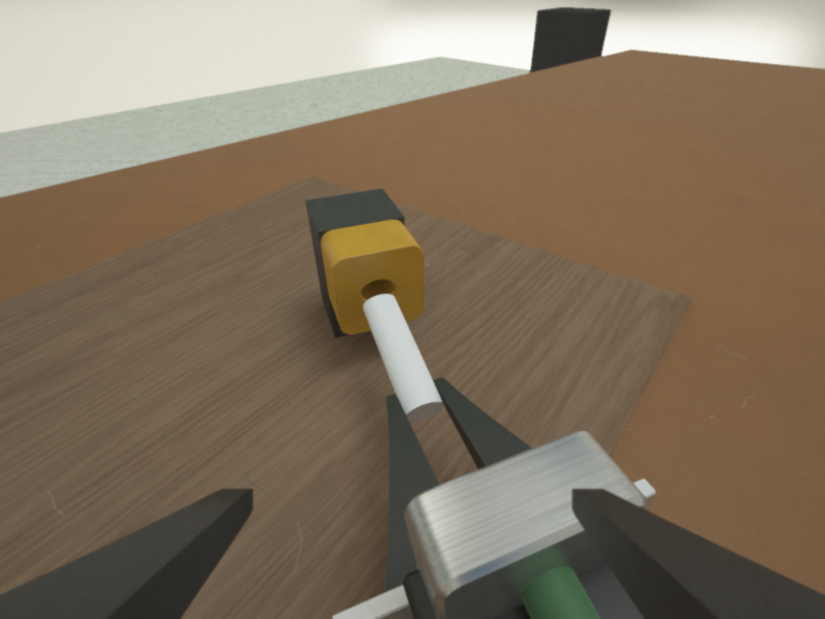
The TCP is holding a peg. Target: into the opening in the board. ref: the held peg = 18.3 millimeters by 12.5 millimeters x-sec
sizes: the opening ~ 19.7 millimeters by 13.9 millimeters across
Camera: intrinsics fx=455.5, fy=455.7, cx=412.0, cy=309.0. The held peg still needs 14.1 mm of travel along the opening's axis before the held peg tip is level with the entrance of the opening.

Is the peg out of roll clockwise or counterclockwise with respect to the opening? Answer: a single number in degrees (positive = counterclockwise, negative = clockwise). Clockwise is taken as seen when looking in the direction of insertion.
5.3
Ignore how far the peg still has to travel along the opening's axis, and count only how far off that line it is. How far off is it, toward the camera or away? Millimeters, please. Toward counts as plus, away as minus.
+3.0 mm
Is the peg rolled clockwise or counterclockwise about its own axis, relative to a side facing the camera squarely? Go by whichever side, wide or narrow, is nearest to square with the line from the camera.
Clockwise
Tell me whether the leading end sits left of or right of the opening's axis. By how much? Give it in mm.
2.6 mm left
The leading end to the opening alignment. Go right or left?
Right
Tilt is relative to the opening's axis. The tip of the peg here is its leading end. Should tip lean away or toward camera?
away
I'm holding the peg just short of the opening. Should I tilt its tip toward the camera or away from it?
Away from the camera.
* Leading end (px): (379, 303)
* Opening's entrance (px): (378, 291)
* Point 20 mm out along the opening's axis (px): (388, 311)
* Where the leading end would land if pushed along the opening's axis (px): (372, 289)
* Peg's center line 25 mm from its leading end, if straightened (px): (392, 331)
